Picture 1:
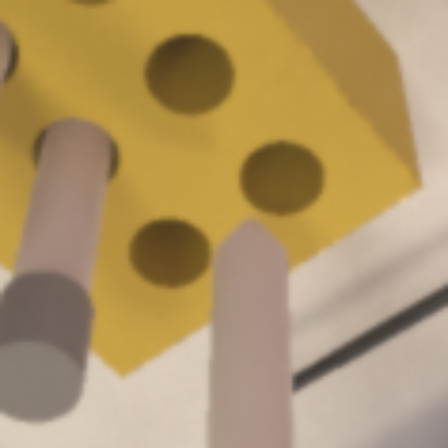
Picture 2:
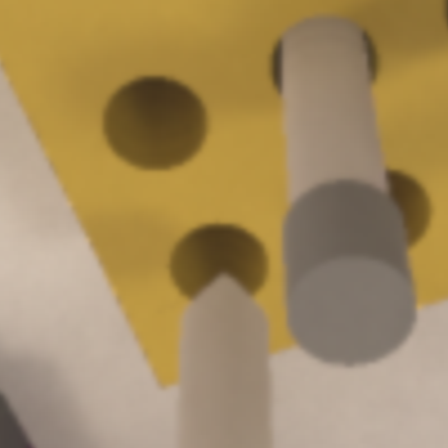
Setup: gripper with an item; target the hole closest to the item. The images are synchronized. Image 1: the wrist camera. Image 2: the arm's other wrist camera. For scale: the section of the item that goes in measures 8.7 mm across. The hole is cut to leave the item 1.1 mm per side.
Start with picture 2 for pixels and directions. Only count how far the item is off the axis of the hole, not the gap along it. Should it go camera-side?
No.

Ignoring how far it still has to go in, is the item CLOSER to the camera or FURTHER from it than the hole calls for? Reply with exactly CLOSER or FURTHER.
CLOSER

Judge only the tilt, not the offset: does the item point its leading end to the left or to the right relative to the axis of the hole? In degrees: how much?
0°
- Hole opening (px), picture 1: x=282, y=179
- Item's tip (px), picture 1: x=250, y=225
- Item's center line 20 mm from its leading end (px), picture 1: x=250, y=323
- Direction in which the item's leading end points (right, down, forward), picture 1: [0.00, -0.57, 0.82]
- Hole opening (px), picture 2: x=219, y=266
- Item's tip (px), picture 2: x=224, y=284
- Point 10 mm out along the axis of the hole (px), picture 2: x=218, y=317
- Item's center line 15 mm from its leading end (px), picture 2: x=224, y=368
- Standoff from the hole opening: 10.0 mm
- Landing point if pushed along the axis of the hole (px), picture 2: x=224, y=234
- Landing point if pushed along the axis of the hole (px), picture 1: x=250, y=183

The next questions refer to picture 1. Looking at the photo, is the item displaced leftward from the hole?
Yes
